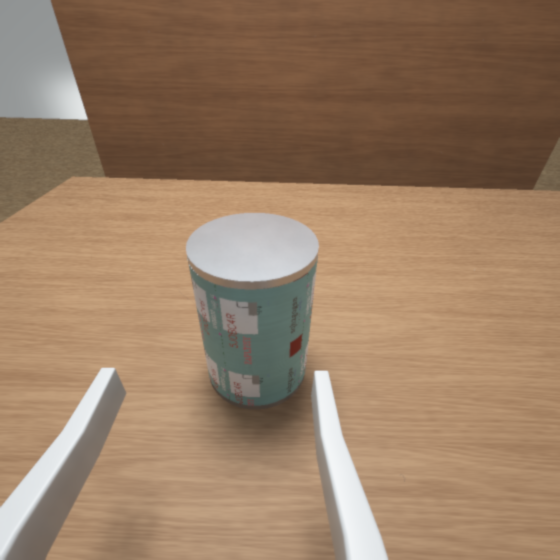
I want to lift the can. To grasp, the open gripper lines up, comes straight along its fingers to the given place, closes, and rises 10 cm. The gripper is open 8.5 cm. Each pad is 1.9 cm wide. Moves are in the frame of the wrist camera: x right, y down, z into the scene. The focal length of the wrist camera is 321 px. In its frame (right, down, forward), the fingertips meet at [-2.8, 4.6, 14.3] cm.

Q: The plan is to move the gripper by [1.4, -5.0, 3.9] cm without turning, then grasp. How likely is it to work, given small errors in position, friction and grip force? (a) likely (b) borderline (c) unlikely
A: a

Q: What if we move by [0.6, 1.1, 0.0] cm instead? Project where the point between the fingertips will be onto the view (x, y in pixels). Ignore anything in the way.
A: [229, 408]

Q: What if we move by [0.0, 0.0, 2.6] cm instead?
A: [226, 367]

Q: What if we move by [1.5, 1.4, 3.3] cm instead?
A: [256, 388]

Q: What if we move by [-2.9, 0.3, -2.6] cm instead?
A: [122, 412]
